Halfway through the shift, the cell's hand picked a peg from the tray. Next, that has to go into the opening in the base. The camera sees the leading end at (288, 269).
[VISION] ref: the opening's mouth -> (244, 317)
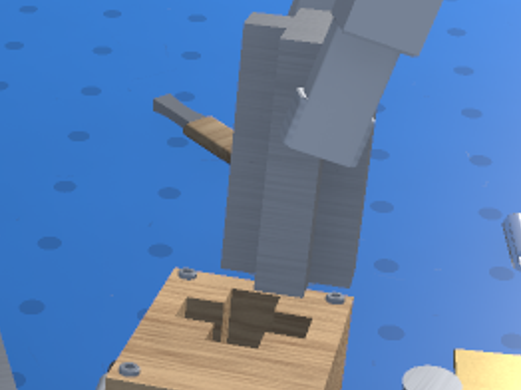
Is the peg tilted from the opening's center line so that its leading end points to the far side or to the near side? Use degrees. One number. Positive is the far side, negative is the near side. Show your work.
If it were straight, the peg would be seen about 67° from end-on
It's seen about 67° from end-on
Its rear end leans 67 - 67 = 0°
Answer: 0
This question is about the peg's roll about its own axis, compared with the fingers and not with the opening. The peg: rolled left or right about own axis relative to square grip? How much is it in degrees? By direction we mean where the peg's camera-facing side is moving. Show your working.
Across its leading end, its midline runs from (224, 259) to (352, 279)
Square in the fingers, that would run from (224, 266) to (351, 272)
So it's rolled about 17° left
Answer: 17° left
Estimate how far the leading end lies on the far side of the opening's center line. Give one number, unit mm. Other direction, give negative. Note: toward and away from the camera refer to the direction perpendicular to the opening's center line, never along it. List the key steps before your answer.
Leading end at (288, 269), opening at (244, 317)
Gap along the axis ≈ 18.3 mm
Pushed straight in, it lands at (282, 322)
Its miss has a component of 1.3 px to the near side
Scale that way ≈ 1.34 px/mm
Offset = 1.3 / 1.34 = 1.0 mm
Answer: -1.0
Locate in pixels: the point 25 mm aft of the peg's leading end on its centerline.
(296, 193)
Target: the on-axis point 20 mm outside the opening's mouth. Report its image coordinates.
(250, 258)
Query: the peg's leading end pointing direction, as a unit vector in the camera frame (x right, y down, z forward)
[-0.06, 0.92, 0.40]
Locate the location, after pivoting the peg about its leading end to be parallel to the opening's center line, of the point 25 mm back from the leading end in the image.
(296, 193)
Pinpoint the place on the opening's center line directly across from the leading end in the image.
(249, 264)
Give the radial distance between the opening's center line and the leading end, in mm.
11.9
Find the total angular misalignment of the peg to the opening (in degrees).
0
